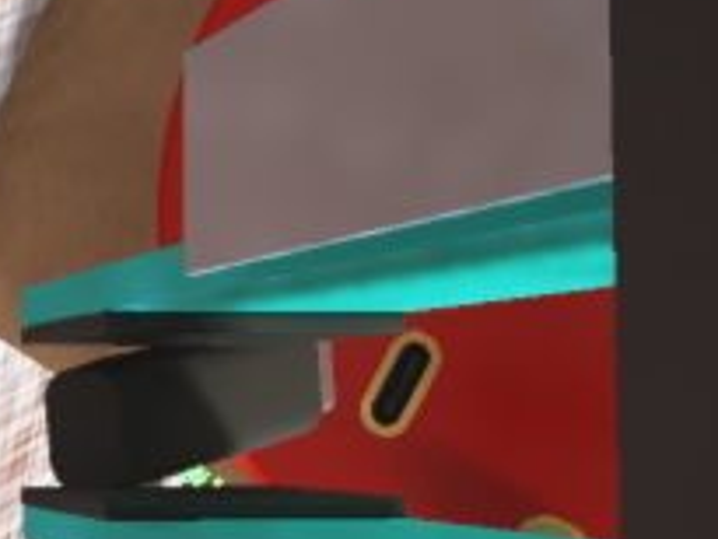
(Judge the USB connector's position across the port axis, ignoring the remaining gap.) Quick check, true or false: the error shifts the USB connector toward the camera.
False
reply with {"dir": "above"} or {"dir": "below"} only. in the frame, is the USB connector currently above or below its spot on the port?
{"dir": "above"}
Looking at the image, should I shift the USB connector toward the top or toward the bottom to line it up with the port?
Shift it toward the bottom of the image.
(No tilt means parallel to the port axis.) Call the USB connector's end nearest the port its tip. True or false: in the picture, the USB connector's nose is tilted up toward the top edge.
True
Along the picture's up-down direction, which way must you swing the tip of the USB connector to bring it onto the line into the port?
Downward
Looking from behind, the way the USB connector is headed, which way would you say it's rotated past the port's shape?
Counterclockwise.
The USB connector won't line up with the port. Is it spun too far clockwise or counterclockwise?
It's spun 30° too far counterclockwise.
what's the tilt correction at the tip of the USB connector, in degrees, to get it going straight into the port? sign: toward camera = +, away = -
-4°
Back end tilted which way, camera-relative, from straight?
Away from the camera.
